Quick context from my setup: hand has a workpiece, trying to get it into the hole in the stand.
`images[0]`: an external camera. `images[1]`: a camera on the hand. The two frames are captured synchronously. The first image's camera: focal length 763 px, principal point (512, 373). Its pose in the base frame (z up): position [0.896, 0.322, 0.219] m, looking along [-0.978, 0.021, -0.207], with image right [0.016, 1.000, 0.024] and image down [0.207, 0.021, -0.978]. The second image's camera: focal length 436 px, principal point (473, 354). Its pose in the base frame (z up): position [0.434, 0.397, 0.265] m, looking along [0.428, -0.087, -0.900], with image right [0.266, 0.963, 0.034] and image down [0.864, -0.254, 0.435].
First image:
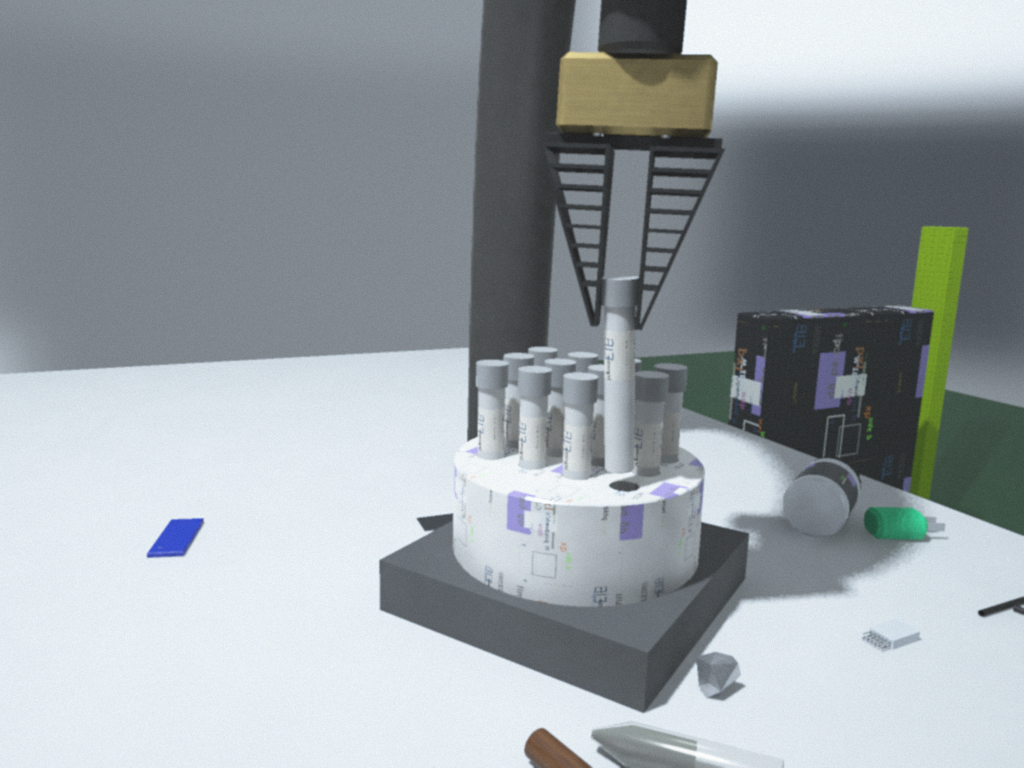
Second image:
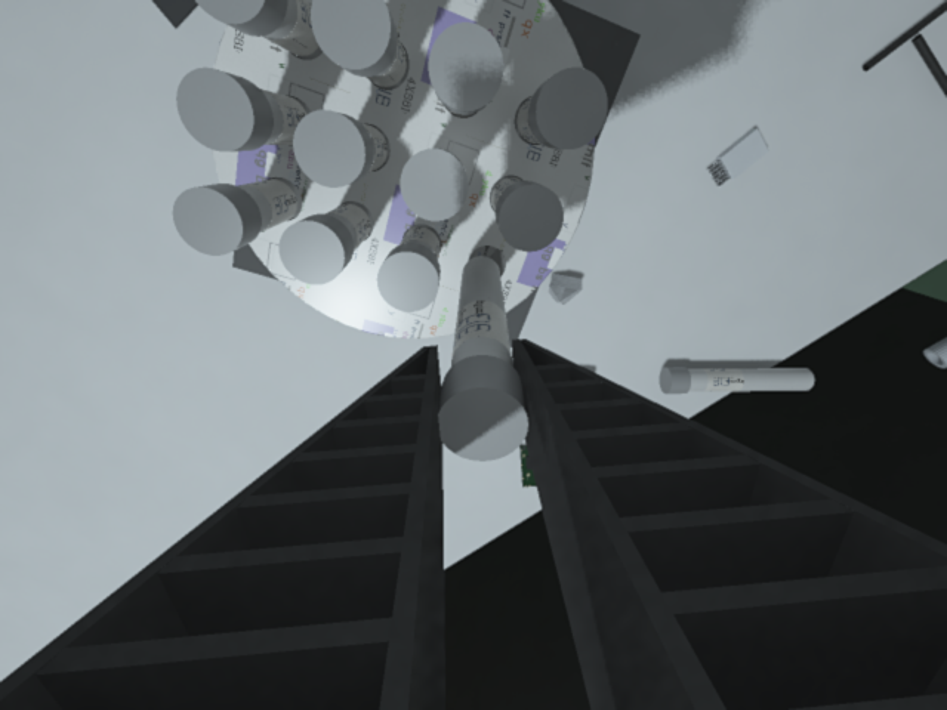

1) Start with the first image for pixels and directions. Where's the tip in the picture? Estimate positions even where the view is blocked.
(619, 469)
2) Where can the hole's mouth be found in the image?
(624, 486)
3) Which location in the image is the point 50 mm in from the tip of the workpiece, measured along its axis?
(619, 383)
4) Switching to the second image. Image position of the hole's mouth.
(486, 265)
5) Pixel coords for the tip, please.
(481, 274)
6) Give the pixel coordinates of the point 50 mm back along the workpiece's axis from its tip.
(481, 319)
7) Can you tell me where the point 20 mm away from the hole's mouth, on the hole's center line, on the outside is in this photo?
(489, 277)
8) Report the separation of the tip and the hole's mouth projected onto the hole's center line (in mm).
10.4 mm
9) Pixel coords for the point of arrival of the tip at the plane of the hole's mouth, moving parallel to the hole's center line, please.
(480, 268)
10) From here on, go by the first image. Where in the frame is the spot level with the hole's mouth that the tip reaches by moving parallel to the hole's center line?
(618, 486)
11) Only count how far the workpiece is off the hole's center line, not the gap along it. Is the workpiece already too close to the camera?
Yes
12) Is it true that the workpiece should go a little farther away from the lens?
Yes
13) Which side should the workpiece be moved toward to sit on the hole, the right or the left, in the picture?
right
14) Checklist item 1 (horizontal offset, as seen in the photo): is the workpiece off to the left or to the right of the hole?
Left
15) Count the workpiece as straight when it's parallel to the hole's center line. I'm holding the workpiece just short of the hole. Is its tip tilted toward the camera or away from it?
Away from the camera.
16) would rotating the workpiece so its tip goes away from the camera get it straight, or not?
no
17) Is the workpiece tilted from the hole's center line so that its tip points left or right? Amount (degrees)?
right, 3°
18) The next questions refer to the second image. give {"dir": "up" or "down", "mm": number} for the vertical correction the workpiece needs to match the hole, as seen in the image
{"dir": "up", "mm": 1.4}
